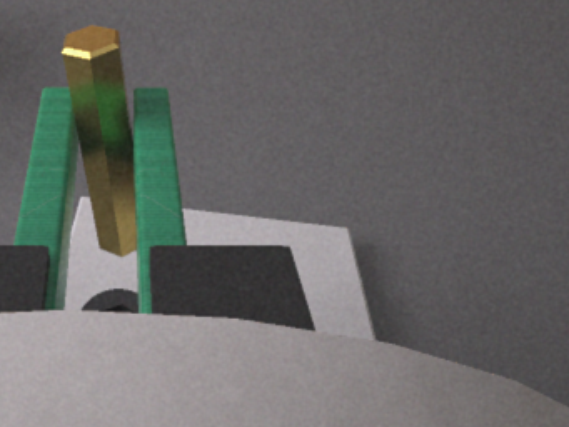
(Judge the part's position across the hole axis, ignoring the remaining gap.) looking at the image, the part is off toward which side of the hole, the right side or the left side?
the right side
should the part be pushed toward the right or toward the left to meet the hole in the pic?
toward the left
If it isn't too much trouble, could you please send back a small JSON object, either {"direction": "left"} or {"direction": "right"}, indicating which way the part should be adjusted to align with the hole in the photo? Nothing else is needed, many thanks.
{"direction": "left"}
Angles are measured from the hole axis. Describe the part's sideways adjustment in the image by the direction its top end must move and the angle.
Right, 7°
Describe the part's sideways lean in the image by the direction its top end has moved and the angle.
Left, 7°
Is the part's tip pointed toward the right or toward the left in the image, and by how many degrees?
Toward the right, 7°
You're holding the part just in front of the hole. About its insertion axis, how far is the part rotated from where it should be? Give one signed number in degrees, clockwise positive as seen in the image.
-9°
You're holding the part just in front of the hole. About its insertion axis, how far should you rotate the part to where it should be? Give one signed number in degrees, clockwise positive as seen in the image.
+9°
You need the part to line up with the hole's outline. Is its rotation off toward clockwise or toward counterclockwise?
It's off toward counterclockwise.
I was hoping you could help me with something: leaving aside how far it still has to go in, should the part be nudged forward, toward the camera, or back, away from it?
forward
